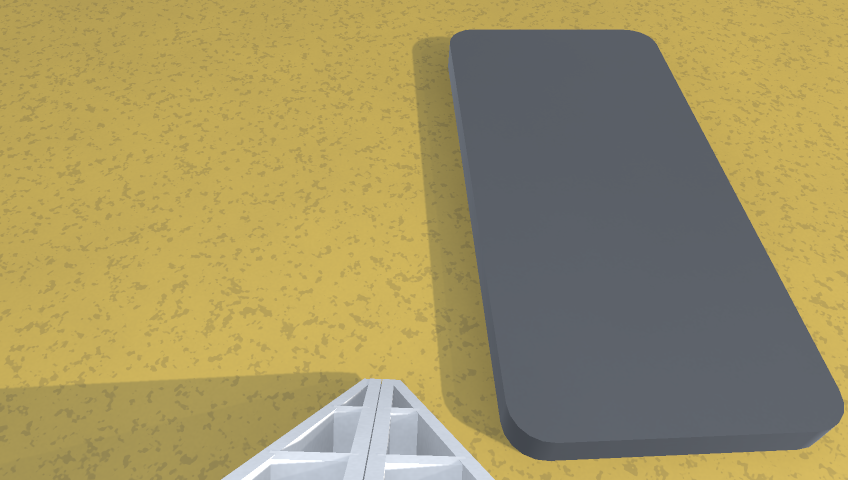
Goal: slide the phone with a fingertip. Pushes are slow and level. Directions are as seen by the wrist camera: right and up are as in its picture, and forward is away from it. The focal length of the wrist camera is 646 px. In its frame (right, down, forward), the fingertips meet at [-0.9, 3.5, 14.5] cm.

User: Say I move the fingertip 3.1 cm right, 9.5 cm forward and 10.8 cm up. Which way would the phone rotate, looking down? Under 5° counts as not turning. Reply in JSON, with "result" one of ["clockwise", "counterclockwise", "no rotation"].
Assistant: {"result": "clockwise"}
